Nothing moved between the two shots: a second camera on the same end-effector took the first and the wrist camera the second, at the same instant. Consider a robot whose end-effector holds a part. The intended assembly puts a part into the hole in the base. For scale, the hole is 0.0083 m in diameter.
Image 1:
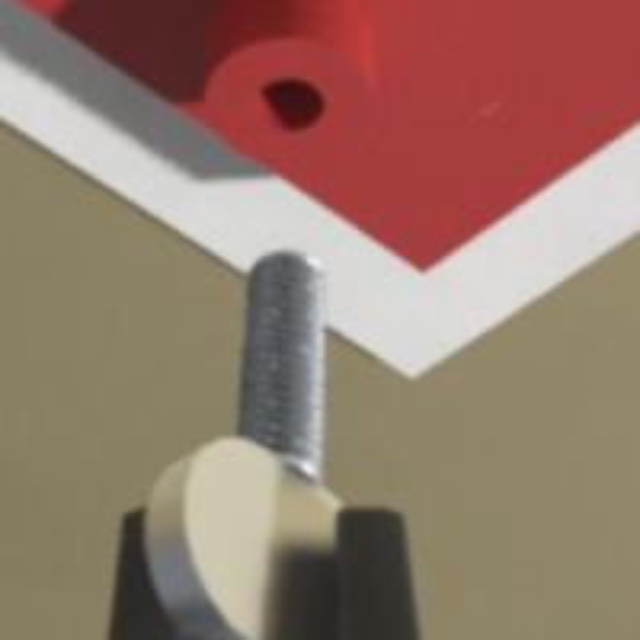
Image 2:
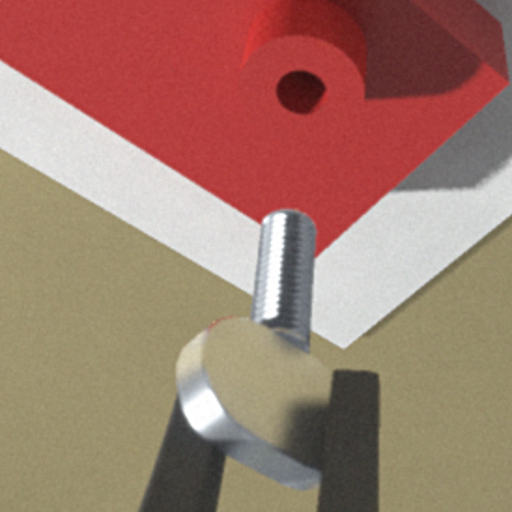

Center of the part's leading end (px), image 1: [287, 274]
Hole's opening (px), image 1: [289, 105]
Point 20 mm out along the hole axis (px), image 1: [288, 229]
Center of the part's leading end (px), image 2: [288, 229]
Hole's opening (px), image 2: [301, 92]
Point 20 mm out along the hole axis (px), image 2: [291, 167]
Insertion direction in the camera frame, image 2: [-0.01, -0.71, 0.70]
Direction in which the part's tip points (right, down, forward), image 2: [-0.04, -0.71, 0.70]
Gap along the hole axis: 30 mm
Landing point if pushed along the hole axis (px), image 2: [303, 112]
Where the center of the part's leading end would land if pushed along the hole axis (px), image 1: [289, 81]

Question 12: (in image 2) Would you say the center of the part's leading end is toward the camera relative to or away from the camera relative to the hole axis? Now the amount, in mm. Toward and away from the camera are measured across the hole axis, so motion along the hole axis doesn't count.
Away, 4 mm

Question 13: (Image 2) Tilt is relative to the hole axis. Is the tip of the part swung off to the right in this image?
No.

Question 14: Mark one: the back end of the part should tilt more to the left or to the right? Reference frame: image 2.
left
